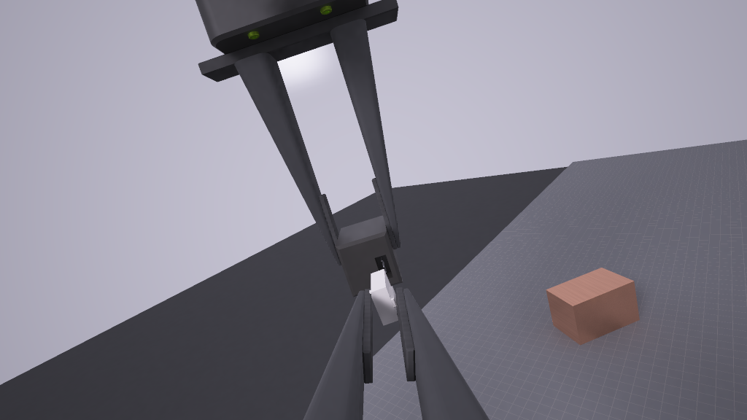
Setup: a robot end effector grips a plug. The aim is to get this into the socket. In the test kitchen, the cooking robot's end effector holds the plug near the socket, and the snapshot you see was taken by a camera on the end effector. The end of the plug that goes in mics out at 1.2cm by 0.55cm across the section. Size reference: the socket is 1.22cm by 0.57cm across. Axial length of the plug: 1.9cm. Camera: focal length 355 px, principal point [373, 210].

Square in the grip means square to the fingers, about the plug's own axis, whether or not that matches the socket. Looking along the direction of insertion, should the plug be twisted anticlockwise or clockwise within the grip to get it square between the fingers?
clockwise
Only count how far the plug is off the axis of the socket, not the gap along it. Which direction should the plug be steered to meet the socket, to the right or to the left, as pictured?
It should be steered to the right.
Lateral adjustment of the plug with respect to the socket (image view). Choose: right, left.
Right
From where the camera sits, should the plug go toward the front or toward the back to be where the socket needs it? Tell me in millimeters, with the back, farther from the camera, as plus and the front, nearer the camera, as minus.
+5 mm
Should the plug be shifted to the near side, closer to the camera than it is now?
No
